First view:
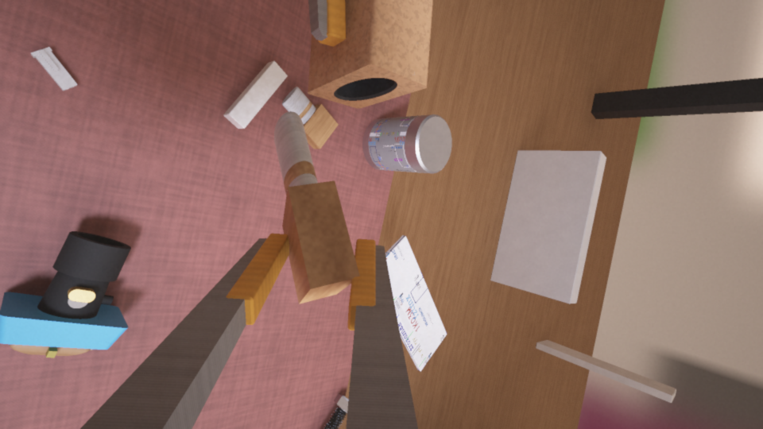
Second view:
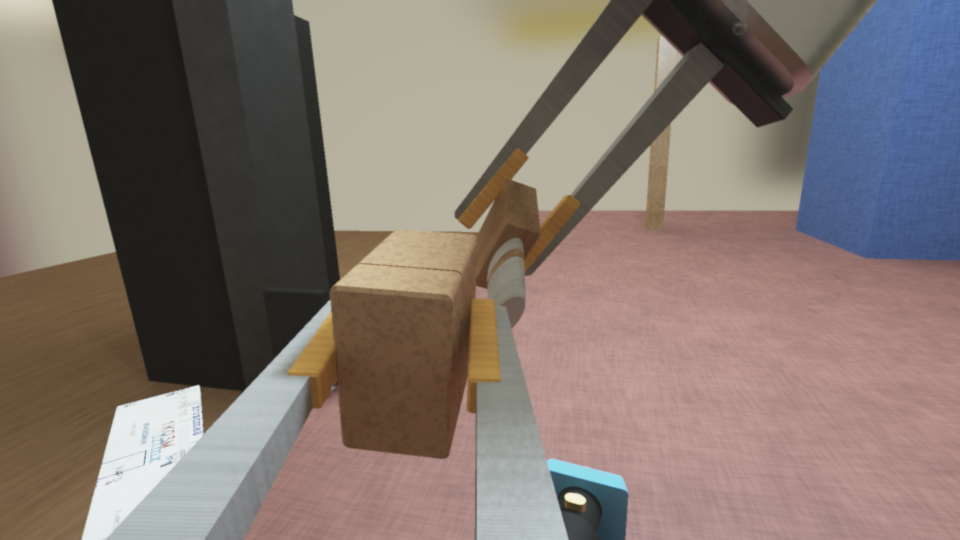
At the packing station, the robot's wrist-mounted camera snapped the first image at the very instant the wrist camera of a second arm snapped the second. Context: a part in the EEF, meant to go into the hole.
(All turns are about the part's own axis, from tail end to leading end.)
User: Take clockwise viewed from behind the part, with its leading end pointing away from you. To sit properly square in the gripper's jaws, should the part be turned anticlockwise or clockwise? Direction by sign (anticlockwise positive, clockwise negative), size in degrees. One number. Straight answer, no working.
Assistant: +14

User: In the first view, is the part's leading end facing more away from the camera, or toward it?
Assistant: Away
